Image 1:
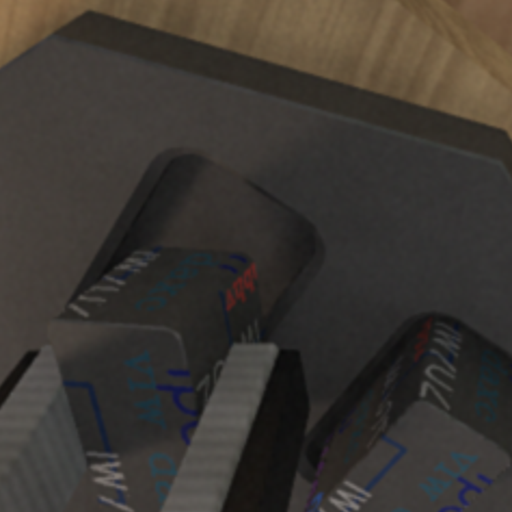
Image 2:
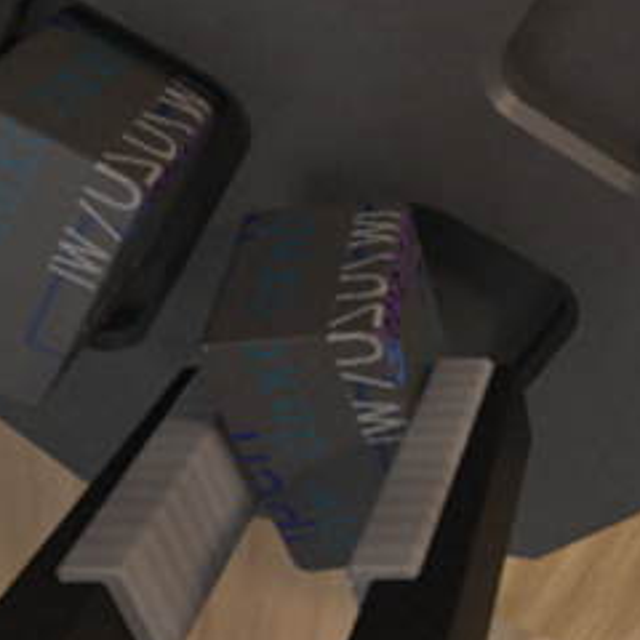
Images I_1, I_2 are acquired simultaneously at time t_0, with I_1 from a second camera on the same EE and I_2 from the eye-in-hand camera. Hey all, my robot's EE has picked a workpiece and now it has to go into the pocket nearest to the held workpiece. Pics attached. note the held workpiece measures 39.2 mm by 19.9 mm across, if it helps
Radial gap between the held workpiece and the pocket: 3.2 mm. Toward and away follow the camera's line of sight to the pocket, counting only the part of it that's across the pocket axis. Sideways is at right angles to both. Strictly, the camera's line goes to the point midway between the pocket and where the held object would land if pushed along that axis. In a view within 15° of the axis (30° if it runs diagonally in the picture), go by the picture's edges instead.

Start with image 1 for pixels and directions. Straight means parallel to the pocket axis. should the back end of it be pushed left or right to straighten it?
right
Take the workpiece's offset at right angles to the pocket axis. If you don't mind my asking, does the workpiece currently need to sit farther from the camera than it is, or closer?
closer
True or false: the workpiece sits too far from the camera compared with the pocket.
True
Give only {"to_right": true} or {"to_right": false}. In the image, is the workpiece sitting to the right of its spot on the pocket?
{"to_right": true}
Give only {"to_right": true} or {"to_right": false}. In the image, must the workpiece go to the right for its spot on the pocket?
{"to_right": false}
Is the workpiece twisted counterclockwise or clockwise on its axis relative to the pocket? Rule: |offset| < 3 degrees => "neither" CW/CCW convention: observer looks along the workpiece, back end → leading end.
counterclockwise
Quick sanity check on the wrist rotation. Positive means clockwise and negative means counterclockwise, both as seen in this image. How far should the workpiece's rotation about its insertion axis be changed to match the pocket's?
39°
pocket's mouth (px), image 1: [188, 291]
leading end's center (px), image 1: [214, 353]
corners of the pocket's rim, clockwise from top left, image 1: [177, 145], [325, 243], [197, 412], [61, 336]
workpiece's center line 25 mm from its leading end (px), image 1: [142, 438]
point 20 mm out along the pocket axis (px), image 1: [144, 360]
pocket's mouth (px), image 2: [415, 362]
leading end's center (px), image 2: [364, 324]
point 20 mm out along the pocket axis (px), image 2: [380, 456]
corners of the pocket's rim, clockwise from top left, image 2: [403, 201], [579, 302], [425, 493], [261, 418]
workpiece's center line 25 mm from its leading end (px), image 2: [336, 459]
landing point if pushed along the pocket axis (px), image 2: [372, 307]
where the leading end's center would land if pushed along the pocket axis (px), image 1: [222, 339]
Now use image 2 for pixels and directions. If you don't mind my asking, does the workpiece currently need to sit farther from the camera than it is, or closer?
farther
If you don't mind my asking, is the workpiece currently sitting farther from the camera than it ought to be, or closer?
closer
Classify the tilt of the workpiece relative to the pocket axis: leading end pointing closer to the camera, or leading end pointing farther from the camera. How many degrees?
closer, 1 degree
